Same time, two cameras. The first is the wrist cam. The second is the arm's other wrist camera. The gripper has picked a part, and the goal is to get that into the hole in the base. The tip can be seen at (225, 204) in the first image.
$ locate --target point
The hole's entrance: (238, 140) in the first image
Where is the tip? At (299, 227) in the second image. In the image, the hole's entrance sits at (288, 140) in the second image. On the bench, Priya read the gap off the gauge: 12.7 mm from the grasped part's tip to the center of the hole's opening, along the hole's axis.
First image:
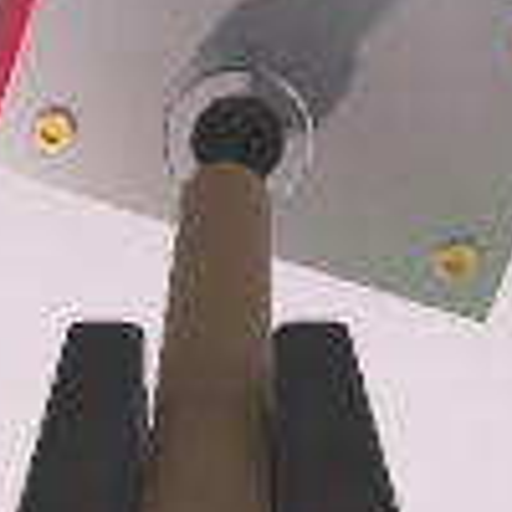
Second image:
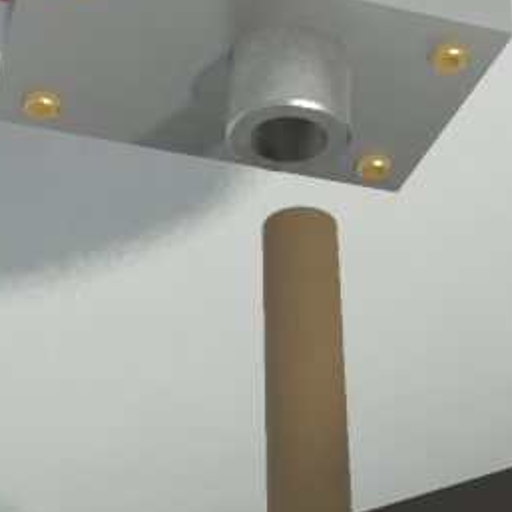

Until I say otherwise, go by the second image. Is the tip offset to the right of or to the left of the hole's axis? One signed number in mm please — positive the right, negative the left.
1.3
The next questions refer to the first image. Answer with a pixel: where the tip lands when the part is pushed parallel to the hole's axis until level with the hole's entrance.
(224, 164)
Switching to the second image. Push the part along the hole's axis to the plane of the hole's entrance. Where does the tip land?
(300, 128)
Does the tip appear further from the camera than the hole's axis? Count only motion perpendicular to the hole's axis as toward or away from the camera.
no
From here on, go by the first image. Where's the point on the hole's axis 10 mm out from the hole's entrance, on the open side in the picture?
(239, 170)
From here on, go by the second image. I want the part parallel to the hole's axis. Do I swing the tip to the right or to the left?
right
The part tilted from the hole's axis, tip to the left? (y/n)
yes
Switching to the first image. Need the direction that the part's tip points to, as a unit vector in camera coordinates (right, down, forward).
[0.05, -0.23, 0.97]
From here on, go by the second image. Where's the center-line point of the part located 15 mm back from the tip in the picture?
(304, 353)
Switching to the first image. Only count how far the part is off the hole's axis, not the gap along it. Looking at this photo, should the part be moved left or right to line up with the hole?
It should be moved right.
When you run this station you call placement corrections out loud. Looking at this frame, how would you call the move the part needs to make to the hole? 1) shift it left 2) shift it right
2
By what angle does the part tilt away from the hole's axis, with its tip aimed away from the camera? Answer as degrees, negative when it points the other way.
-3
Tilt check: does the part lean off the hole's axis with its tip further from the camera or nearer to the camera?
nearer
